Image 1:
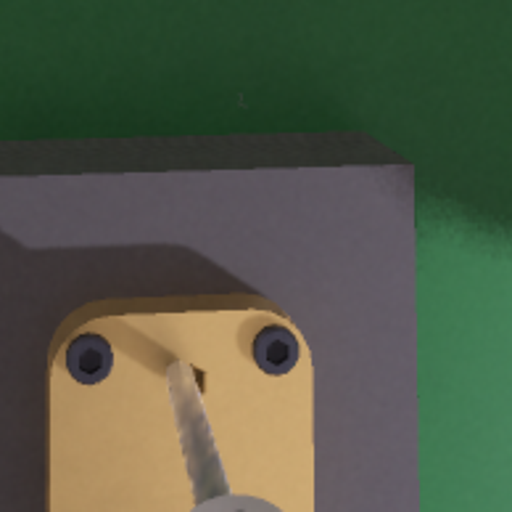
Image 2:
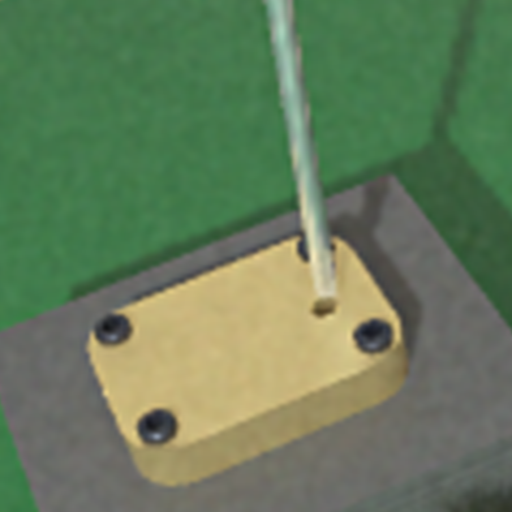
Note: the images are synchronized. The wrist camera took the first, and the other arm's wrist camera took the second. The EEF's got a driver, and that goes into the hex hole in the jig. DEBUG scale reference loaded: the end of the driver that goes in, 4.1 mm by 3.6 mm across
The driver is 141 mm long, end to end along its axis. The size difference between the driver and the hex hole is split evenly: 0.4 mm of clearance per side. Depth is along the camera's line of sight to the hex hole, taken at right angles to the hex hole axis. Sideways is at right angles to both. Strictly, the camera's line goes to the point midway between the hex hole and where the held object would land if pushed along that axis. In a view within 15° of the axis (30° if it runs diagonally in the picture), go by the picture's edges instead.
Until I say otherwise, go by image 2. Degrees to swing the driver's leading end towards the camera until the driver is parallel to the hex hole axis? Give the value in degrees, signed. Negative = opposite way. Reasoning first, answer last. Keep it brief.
If it were straight, the driver would be seen about 49° from end-on
It's seen about 53° from end-on
Its back end leans 53 - 49 = 4° away from the camera, so its leading end points towards the camera
Answer: -4
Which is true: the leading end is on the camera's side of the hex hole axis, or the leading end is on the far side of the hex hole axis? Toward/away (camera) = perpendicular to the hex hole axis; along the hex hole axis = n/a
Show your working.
Image 2: leading end at (327, 291), hex hole at (323, 306)
Image 1: leading end at (178, 374), hex hole at (189, 383)
Let g be the gap along the axis, d the offset away from image 2's camera, and s the offset to the right in image 2
s ≈ 1.2 mm
In image 2 it looks 2.3 mm out along the axis: 0.75 g + 0.67 d = 2.3
In image 1 it looks -1.7 mm out along the axis: 0.33 g - 0.55 d - 0.76 s = -1.7
Solving: g = 1.2 mm, d = 2.1 mm
Answer: far side
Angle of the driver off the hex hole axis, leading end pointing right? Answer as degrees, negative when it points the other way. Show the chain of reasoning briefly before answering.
Leading end at (327, 291)
50 mm back along its center line: (284, 33)
If it were straight, that would be at (269, 49)
The difference has a component of 17.9 px right
At about 6.61 px/mm, that's 17.9 / 6.61 = 2.7 mm
Its back end leans asin(2.7 / 50) = 3° that way, so its leading end points left
Answer: -3
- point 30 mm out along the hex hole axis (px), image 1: (224, 463)
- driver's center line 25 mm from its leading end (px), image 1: (192, 425)
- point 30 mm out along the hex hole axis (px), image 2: (289, 168)
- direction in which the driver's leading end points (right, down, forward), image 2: [0.07, 0.76, 0.65]
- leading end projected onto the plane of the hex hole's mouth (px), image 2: (328, 296)
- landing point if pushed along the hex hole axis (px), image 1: (177, 371)
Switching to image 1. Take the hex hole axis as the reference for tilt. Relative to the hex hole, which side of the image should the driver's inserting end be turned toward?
Left
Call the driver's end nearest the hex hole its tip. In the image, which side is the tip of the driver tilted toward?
Right
